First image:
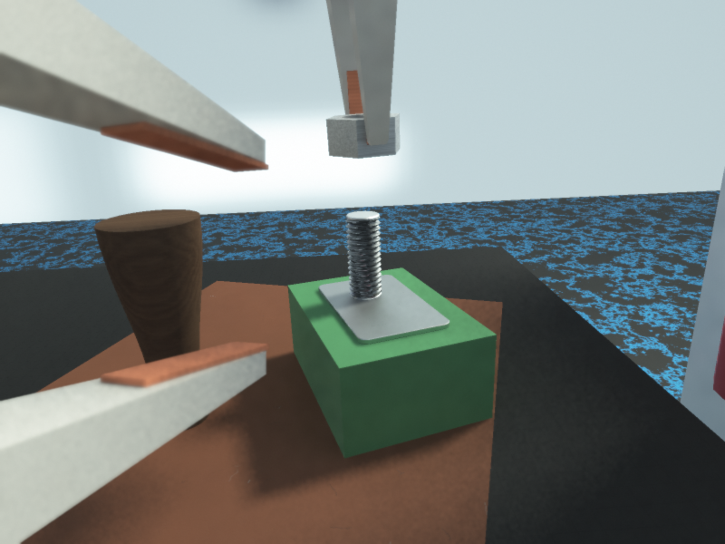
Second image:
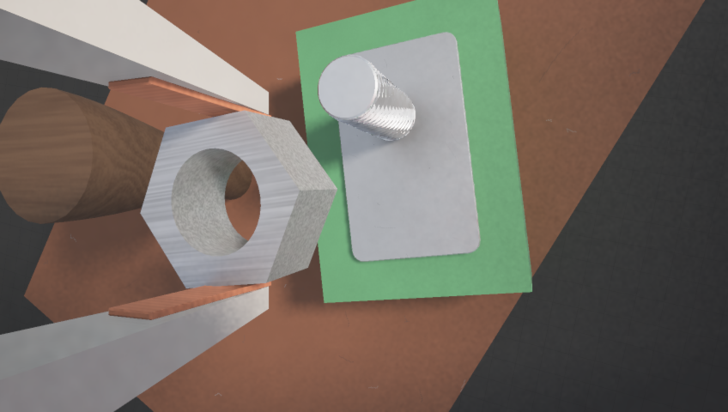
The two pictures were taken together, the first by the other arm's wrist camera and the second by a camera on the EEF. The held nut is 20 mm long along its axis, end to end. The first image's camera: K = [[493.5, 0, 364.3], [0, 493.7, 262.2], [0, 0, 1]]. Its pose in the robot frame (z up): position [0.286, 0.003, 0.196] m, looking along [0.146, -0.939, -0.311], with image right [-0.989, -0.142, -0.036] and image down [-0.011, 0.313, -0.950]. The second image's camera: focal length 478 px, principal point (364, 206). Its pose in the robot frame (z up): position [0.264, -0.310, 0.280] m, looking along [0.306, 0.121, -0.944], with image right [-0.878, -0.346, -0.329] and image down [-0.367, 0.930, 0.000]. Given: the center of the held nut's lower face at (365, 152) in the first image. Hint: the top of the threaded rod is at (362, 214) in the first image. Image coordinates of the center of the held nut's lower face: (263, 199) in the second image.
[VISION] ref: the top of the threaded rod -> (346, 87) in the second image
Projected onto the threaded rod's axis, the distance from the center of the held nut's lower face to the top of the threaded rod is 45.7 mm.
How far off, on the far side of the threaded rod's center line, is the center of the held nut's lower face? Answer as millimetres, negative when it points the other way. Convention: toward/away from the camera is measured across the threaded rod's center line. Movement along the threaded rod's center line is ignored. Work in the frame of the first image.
-40.8

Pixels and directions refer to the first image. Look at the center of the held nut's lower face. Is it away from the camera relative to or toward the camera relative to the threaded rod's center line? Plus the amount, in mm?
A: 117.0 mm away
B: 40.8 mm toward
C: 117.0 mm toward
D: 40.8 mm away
B

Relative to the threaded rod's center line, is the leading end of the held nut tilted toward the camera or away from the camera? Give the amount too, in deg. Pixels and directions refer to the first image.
3° away

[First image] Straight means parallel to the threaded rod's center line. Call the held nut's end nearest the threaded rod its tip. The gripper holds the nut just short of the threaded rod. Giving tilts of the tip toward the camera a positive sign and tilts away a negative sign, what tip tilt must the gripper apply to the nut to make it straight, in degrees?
+3°

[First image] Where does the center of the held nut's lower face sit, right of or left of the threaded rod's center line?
right
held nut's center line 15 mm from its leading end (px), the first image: (364, 126)
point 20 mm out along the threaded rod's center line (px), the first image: (361, 185)
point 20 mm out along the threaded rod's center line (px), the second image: (323, 72)
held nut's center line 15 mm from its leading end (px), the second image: (228, 201)
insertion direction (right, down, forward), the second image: [0.33, 0.00, 0.94]
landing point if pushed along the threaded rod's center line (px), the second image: (330, 201)
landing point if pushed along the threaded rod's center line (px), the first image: (367, 228)

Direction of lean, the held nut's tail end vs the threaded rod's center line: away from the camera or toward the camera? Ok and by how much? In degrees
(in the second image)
0°
